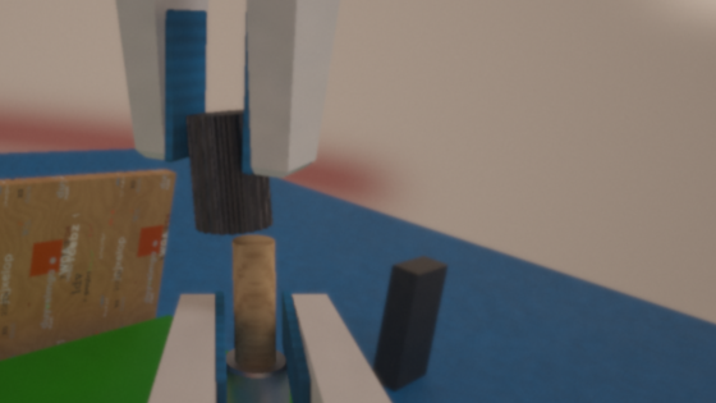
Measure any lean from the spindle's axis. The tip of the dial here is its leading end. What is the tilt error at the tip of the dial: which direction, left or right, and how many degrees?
Right, 4°

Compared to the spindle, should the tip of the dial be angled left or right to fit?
Left.

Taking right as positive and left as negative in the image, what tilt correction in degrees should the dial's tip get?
-4°

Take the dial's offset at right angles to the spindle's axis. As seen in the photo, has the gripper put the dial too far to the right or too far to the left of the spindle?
It has put it too far to the left.

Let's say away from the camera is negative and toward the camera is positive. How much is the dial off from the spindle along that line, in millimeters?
+2 mm

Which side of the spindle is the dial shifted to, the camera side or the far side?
The camera side, 2 mm.

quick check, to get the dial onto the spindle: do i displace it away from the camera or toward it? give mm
away from the camera, 2 mm
